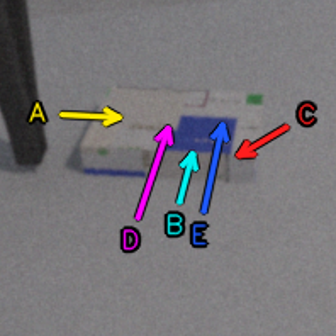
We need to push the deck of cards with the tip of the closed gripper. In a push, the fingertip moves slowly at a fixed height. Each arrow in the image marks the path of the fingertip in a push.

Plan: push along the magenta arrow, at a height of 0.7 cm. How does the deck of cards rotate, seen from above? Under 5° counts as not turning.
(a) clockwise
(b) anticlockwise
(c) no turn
a
